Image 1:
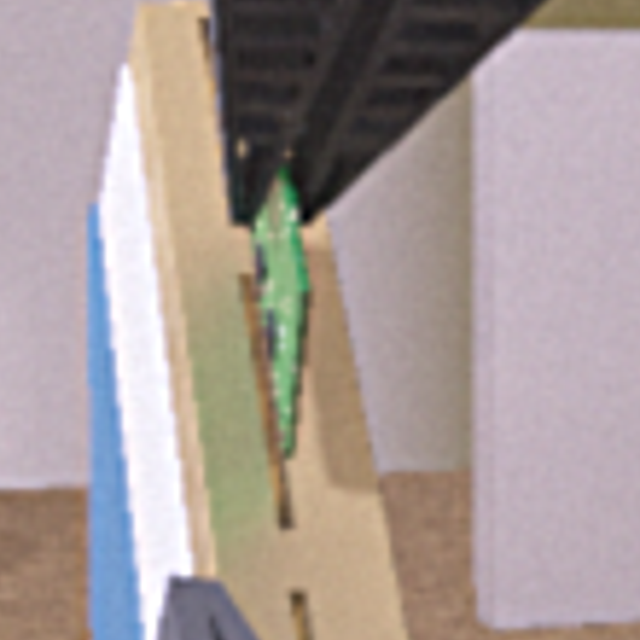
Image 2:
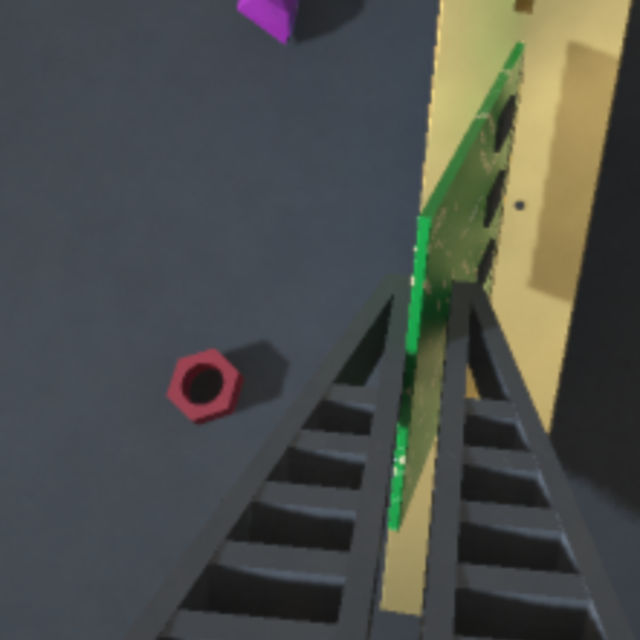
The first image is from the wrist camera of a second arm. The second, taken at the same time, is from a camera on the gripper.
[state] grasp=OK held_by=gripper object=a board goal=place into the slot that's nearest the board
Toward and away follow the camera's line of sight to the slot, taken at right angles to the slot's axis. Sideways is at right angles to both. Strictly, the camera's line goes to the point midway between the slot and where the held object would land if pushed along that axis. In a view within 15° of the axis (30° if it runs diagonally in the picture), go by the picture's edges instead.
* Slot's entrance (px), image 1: (266, 395)
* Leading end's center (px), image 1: (269, 331)
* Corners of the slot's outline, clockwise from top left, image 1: (238, 272), (254, 272), (296, 530), (279, 530)
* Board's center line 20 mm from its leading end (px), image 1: (272, 273)
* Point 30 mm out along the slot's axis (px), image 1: (296, 310)
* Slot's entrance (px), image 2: (496, 201)
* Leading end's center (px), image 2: (502, 177)
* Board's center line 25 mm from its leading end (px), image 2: (468, 254)
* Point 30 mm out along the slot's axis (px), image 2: (480, 299)
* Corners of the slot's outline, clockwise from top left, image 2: (505, 69), (523, 72), (488, 316), (472, 314)
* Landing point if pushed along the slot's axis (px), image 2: (506, 157)
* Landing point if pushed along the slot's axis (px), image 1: (262, 350)
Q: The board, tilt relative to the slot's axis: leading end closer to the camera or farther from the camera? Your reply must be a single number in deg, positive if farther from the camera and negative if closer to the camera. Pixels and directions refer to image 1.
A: 3
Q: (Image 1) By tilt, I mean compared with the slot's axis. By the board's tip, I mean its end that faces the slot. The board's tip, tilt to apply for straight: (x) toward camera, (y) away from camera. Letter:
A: x
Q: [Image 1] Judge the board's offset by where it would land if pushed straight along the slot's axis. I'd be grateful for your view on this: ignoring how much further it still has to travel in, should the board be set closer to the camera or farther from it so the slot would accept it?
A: closer
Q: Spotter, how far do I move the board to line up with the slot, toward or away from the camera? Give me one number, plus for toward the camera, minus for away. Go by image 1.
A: +9.2 mm
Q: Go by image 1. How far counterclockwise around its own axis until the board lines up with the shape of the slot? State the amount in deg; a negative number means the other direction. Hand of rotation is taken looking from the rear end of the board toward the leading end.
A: 0
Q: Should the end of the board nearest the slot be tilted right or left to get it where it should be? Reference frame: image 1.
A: left
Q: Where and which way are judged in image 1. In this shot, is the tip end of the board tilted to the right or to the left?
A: It's tilted to the right.
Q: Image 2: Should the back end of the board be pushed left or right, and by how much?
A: Right, 8°
